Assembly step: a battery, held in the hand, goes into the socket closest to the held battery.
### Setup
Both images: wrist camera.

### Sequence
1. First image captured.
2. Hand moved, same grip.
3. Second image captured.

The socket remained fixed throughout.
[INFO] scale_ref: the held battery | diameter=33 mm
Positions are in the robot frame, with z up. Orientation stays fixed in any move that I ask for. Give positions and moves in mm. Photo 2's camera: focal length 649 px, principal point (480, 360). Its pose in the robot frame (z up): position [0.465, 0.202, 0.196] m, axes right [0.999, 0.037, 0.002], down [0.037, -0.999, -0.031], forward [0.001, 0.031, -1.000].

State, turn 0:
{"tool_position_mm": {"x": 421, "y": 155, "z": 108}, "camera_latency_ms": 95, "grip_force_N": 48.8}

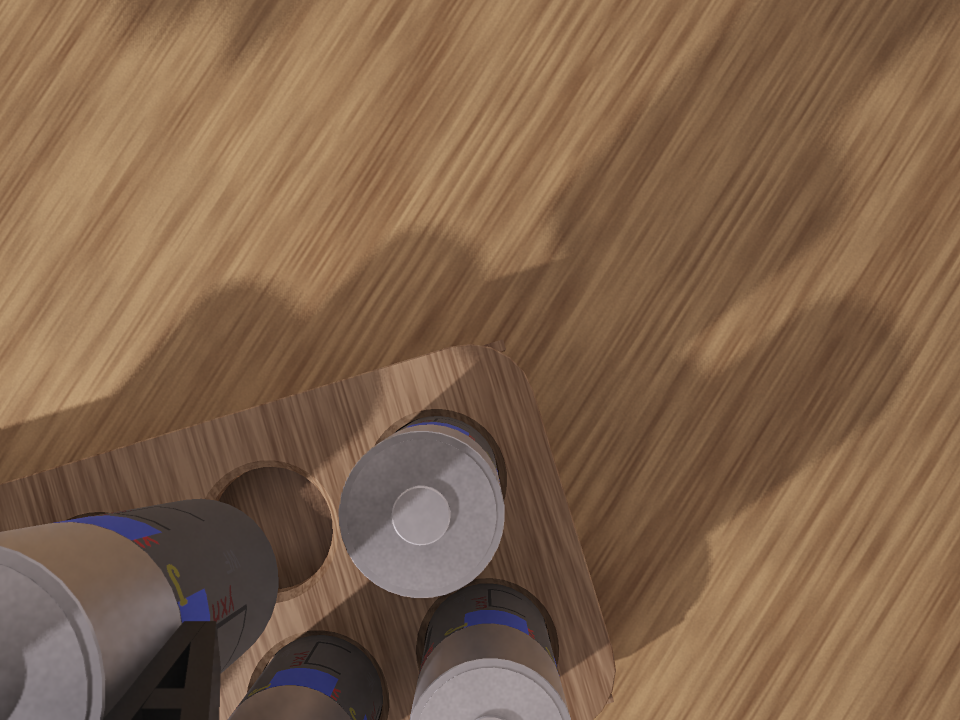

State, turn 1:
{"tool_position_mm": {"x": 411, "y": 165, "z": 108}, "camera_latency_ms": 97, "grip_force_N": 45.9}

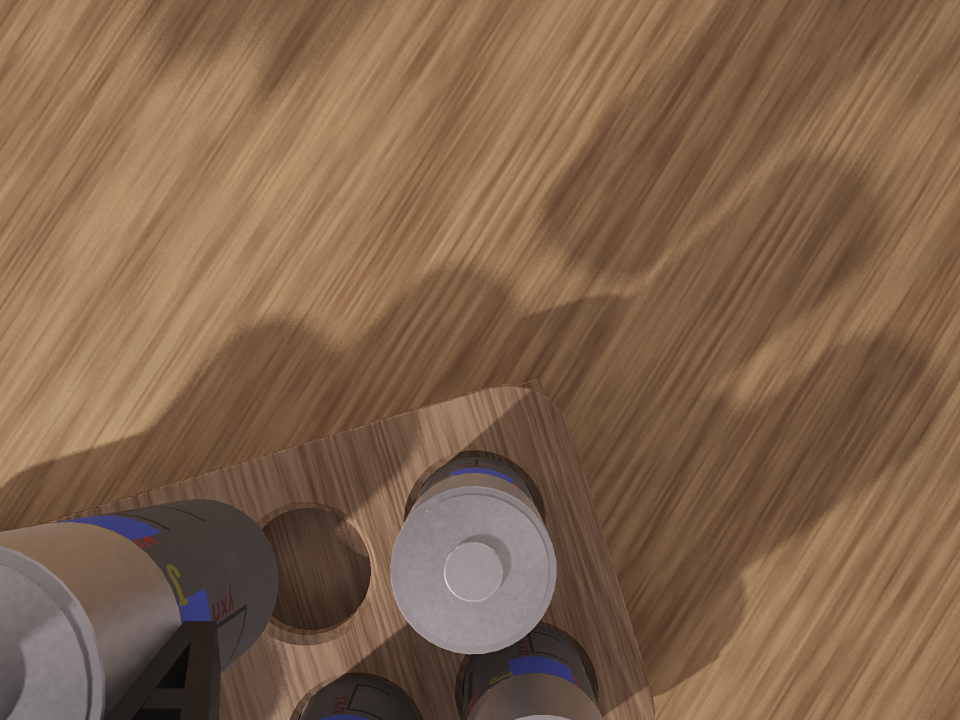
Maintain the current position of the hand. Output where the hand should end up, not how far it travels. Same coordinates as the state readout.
{"x": 411, "y": 165, "z": 108}
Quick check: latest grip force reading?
45.9 N
